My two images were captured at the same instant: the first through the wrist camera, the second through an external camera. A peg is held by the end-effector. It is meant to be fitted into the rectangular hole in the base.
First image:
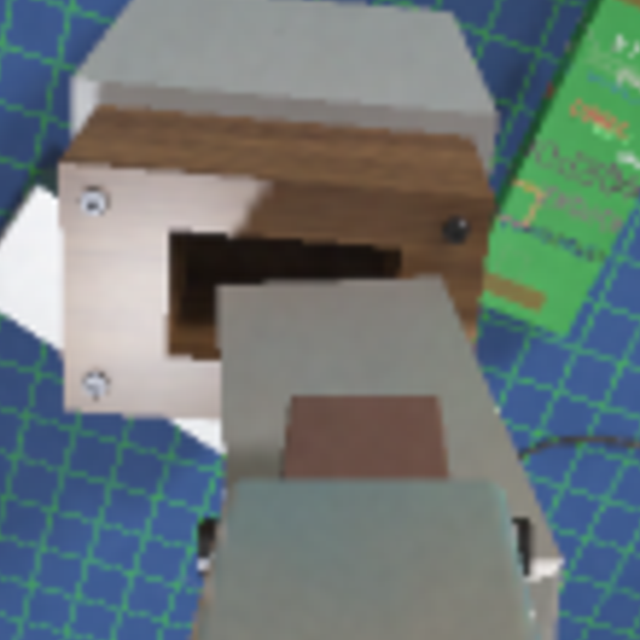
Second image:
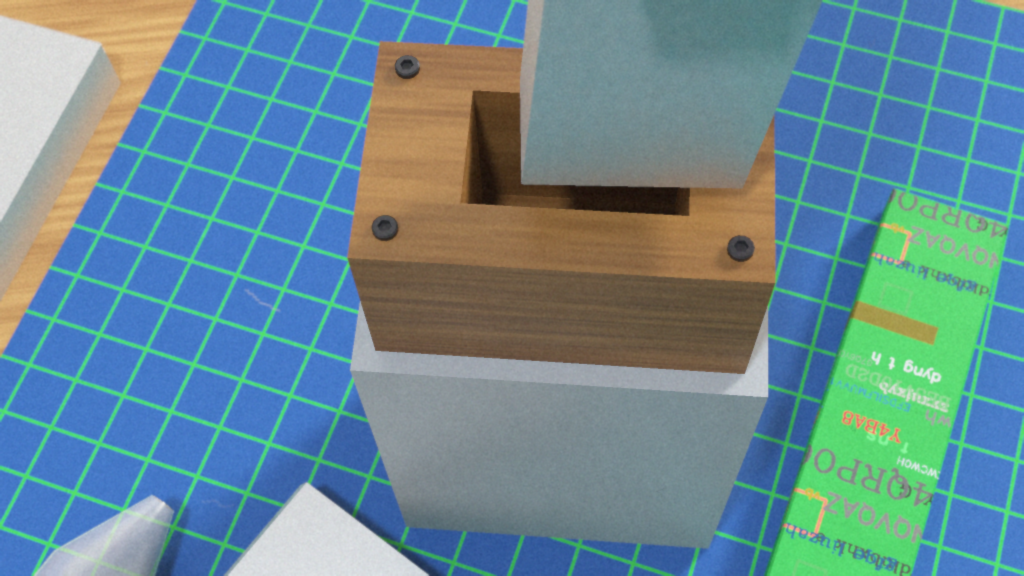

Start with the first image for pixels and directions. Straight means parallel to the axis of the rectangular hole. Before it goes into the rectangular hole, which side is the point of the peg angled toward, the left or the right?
It's angled toward the left.

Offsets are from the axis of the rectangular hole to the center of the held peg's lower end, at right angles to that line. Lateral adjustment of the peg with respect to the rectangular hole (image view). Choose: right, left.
Left

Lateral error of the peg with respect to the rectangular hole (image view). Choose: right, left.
Right

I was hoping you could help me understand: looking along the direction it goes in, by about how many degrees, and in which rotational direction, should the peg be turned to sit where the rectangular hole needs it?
5° clockwise

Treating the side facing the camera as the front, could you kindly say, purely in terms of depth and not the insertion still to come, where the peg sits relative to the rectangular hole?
Behind it
